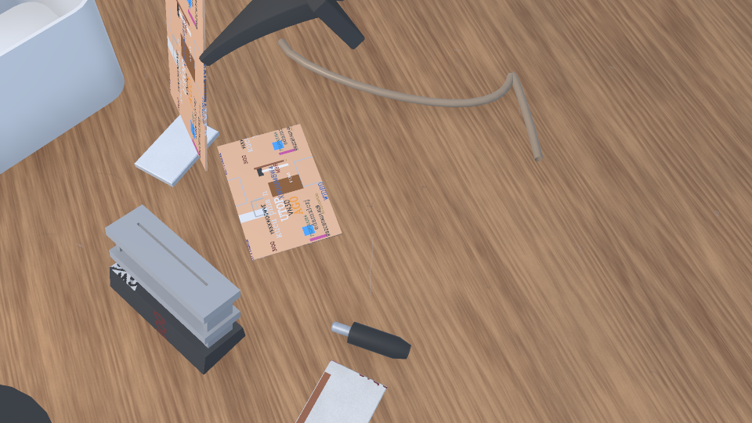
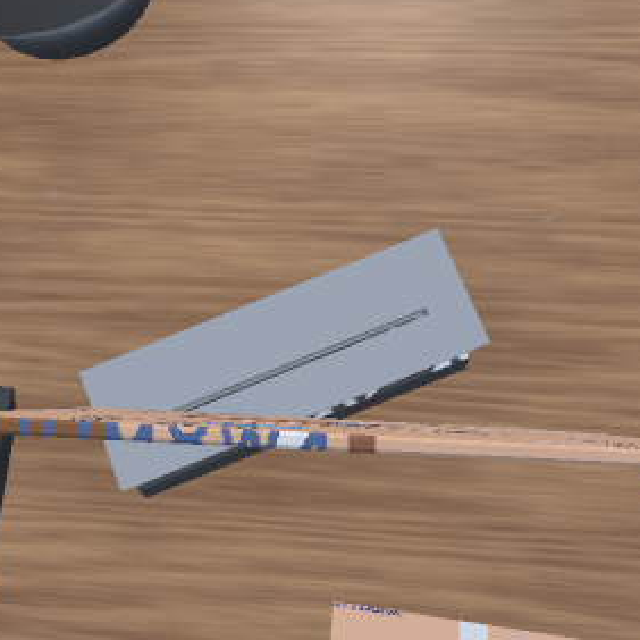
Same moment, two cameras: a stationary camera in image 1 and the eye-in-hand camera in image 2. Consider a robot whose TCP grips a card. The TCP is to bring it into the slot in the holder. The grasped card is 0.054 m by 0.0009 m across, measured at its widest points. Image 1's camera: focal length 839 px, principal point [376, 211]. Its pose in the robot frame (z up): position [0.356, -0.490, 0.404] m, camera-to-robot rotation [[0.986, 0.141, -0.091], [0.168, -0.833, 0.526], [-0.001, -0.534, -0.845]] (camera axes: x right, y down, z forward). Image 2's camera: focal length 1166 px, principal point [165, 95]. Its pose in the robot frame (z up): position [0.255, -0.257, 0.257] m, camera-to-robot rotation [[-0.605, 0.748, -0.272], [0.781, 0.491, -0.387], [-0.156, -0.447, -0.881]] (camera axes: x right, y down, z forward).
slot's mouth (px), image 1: [171, 253]
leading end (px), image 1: [188, 130]
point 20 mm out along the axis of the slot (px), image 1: [169, 229]
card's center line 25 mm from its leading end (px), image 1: [186, 85]
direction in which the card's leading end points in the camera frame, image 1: [-0.13, 0.68, 0.72]
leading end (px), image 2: [312, 421]
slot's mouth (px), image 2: [298, 363]
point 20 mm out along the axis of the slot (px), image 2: [300, 356]
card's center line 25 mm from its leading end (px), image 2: [331, 425]
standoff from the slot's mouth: 84.1 mm
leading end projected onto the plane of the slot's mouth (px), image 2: [298, 428]
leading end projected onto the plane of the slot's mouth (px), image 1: [194, 247]
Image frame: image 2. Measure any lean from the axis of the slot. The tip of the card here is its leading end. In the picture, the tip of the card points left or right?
left
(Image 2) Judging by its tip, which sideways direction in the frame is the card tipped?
Left
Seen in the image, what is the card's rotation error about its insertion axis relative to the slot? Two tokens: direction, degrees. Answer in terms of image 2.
clockwise 24
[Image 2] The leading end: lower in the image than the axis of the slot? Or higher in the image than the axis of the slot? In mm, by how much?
12.2 mm lower
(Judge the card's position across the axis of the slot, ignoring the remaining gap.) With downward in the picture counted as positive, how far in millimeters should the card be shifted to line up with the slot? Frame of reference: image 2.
-12.2 mm
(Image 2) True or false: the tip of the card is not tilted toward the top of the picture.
False
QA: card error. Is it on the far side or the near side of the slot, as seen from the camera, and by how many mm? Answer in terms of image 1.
Far side, 3.0 mm
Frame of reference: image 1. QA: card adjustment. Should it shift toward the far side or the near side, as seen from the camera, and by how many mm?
Near side, 3.0 mm
